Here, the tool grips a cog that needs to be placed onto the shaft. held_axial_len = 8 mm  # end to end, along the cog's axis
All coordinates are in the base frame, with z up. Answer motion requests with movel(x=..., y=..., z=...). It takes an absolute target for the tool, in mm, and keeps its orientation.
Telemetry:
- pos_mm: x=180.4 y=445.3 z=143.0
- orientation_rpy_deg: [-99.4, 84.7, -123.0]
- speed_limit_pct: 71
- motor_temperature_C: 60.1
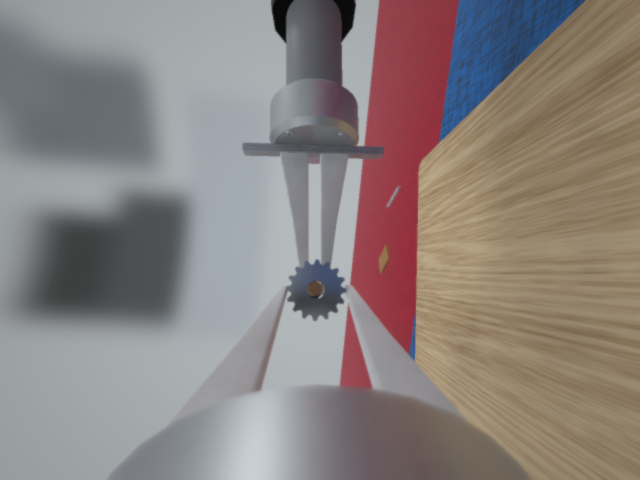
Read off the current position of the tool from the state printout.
x=180.4 y=445.3 z=143.0
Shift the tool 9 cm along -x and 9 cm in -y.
movel(x=90.4, y=355.3, z=143.0)
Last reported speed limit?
71%
